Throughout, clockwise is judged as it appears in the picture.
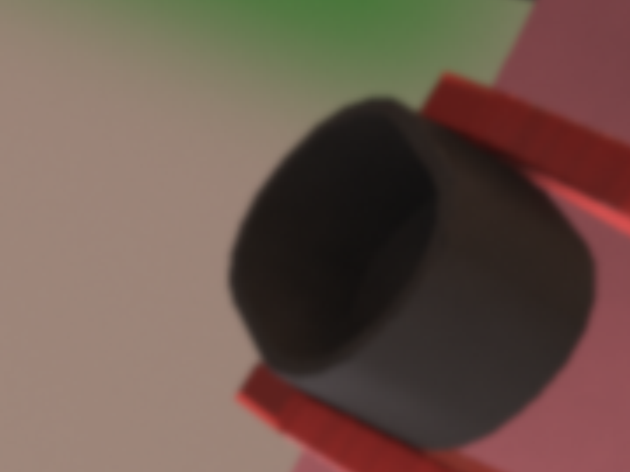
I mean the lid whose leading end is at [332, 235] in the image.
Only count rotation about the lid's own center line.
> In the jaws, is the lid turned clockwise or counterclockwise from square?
Clockwise
